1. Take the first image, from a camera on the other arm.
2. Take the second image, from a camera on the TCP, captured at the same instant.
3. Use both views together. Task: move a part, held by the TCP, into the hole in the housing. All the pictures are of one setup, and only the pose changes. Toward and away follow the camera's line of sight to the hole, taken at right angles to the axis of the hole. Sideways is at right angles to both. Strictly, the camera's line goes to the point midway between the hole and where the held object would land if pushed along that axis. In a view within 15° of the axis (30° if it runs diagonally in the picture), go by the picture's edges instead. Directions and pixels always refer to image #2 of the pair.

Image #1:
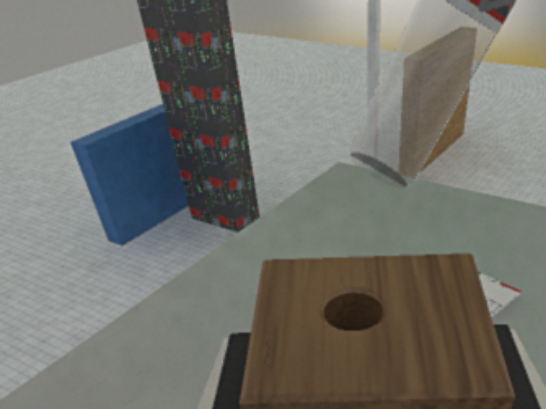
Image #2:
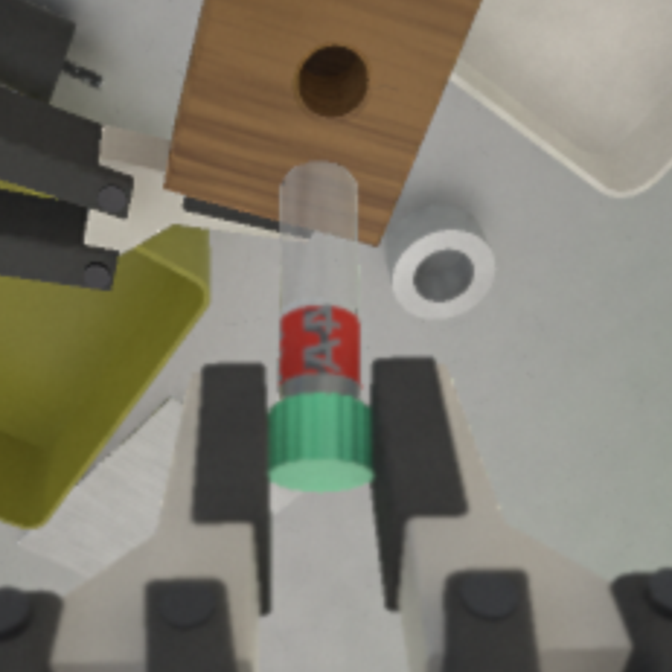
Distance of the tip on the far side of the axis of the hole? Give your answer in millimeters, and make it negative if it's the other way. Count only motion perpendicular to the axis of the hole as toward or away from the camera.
2.4

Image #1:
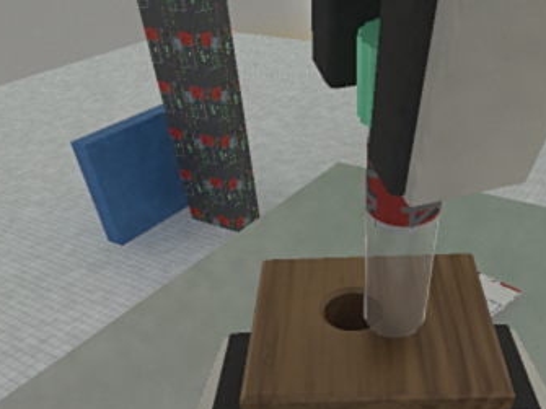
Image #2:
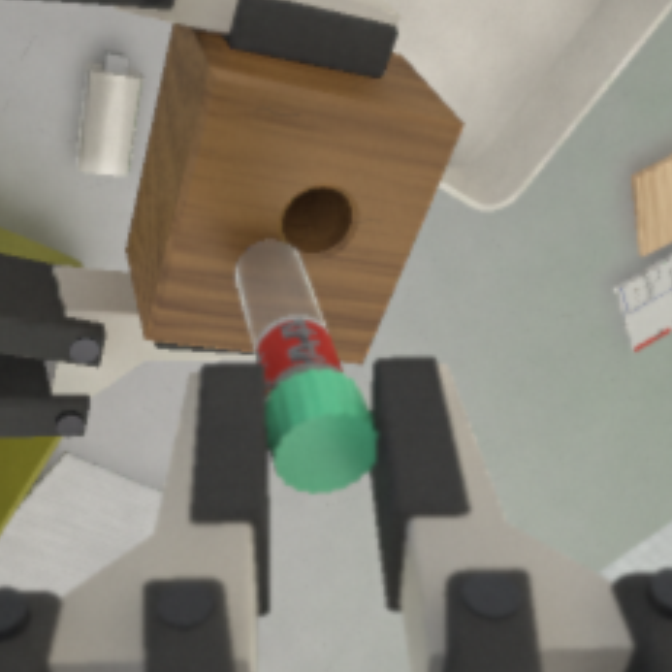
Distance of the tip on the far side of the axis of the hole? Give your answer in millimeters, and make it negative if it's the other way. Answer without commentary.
0.8

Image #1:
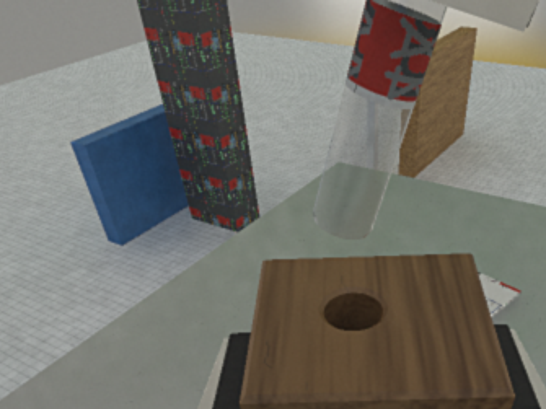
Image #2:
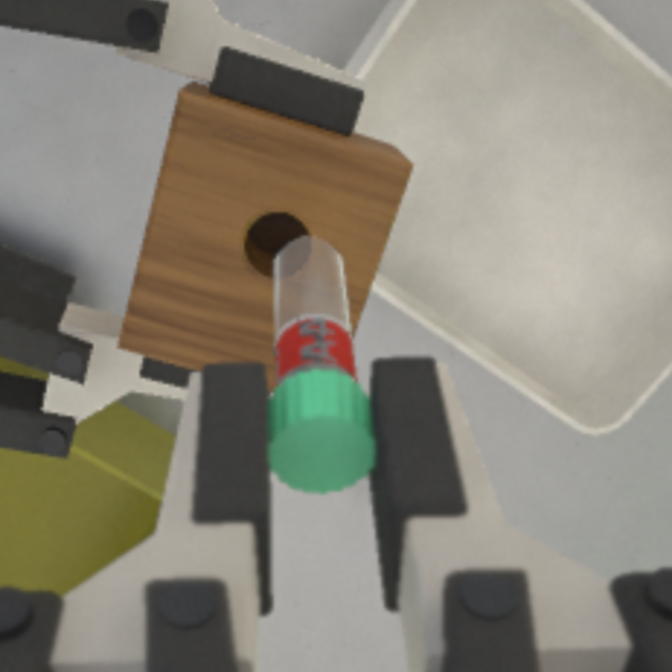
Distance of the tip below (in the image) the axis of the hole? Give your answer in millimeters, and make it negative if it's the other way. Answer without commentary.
-0.4
